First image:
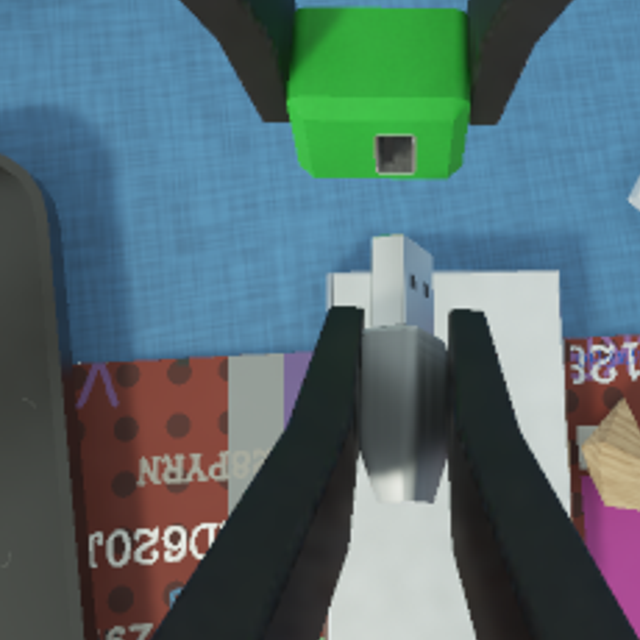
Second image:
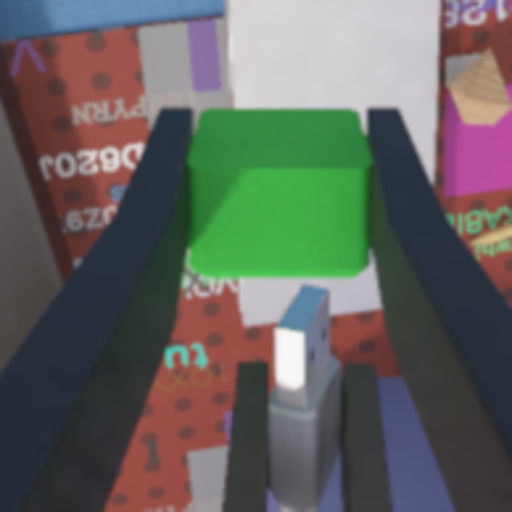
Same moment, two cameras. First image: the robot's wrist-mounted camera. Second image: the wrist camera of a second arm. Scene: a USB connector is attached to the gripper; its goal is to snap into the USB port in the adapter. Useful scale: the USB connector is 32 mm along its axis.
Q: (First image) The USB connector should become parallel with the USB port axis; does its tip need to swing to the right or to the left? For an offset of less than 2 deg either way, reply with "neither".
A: neither
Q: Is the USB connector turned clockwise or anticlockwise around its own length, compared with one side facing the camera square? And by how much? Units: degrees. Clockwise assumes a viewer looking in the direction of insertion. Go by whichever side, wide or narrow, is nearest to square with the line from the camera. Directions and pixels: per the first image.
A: anticlockwise, 20 deg
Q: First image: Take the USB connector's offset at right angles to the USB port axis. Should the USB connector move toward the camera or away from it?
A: toward
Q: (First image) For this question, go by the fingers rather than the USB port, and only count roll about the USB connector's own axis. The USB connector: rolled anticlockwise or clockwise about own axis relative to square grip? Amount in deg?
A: anticlockwise, 21 deg
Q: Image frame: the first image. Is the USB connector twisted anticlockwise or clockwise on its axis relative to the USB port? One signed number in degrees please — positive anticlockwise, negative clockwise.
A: 21
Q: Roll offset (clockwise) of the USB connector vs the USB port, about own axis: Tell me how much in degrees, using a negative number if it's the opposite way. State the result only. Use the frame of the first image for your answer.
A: -21
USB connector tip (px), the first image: [403, 245]
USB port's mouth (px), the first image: [395, 155]
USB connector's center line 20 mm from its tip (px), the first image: [404, 400]
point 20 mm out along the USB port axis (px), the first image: [393, 297]
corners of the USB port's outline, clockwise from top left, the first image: [376, 135], [414, 136], [412, 172], [378, 172]
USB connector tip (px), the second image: [302, 306]
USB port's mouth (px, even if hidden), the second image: [295, 241]
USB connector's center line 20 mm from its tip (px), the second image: [305, 428]
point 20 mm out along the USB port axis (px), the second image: [294, 373]
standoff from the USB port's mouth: 11.9 mm
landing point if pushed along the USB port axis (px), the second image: [303, 229]
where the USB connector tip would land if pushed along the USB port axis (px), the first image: [404, 165]
